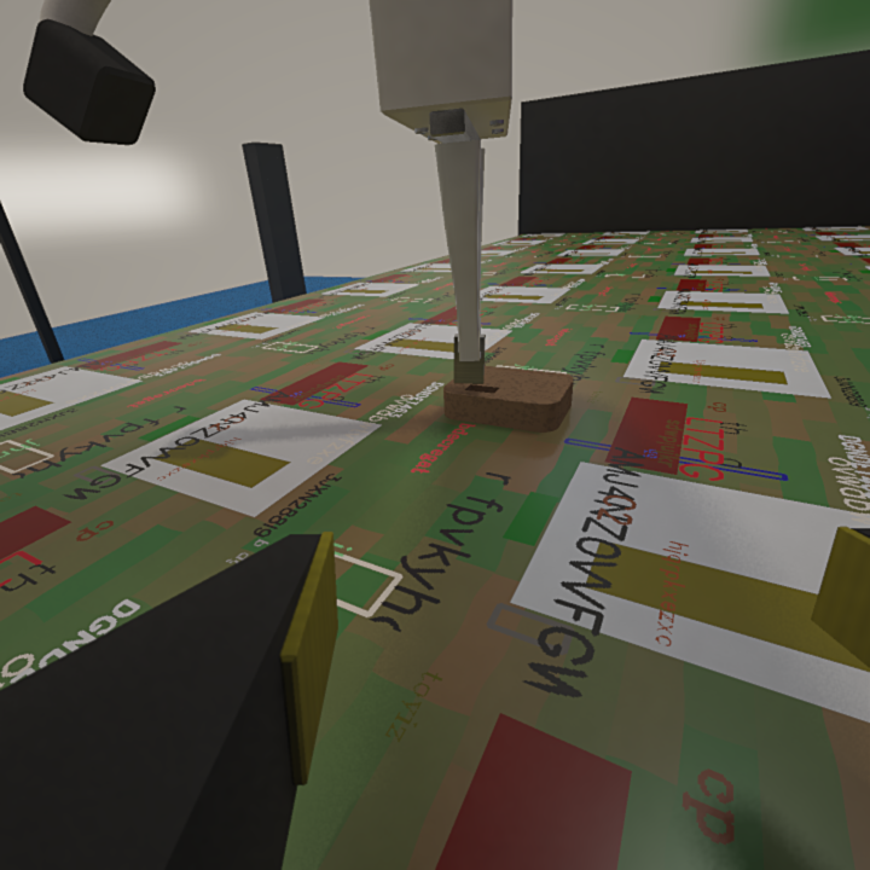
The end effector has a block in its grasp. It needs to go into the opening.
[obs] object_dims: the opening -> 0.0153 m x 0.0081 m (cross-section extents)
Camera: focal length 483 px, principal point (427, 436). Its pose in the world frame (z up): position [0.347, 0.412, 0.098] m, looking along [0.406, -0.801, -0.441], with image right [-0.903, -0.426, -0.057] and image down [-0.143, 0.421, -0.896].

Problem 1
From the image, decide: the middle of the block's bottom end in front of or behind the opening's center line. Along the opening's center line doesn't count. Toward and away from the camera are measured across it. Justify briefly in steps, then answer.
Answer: Leading end at (468, 381), opening at (482, 388)
Gap along the axis ≈ 5.2 mm
Pushed straight in, it lands at (469, 392)
Its miss has a component of 3.0 px toward the viewer
Scale that way ≈ 0.75 px/mm
Offset = 3.0 / 0.75 = 4.0 mm
=> in front
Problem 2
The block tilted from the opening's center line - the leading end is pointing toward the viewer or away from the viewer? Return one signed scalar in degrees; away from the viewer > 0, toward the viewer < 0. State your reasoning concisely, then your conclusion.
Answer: If it were straight, the block would be seen about 70° from end-on
It's seen about 73° from end-on
Its top leans 73 - 70 = 3° away from the viewer, so its leading end points toward the viewer
=> -3
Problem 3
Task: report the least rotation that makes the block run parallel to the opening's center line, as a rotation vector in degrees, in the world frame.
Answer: [-3, 1, 0]
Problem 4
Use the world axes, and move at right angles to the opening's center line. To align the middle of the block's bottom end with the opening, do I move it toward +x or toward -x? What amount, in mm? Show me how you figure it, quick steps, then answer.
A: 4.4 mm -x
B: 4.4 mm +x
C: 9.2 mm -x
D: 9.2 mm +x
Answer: Move to the right ≈ 6.2 mm, along [-0.94, -0.35, 0.00]
Move away from the viewer ≈ 4.1 mm, along [0.35, -0.94, 0.00]
x: 6.2 × -0.94 + 4.1 × 0.35 = -4.4 mm
=> A
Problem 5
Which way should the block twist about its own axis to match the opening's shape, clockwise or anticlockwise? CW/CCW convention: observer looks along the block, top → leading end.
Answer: clockwise
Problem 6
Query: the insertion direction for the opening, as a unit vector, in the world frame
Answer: [0.00, 0.00, -1.00]
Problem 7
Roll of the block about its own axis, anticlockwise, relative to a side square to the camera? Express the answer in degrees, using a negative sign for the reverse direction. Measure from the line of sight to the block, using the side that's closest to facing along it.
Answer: -3
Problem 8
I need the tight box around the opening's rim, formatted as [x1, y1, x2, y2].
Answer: [464, 384, 499, 393]
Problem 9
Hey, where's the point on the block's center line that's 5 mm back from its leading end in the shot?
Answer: (469, 371)
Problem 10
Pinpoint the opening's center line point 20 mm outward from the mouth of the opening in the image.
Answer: (481, 348)
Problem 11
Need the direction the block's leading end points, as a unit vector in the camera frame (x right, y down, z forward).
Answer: [0.02, 0.92, 0.40]
